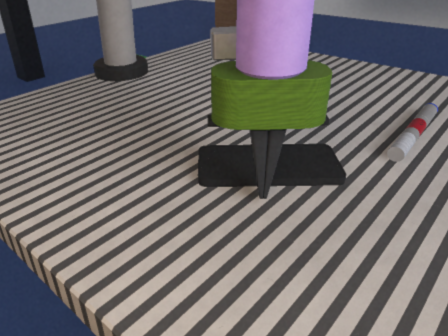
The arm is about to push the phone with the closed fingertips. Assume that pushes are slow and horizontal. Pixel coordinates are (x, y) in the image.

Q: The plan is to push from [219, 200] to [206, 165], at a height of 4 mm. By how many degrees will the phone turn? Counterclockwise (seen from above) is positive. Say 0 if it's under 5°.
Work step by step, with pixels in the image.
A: In the image, it goes mostly up.
The center of mass is at [267, 163].
The push's line passes left of the center of mass.
Pushing up, left of the center of mass, turns it clockwise.
Answer: -25
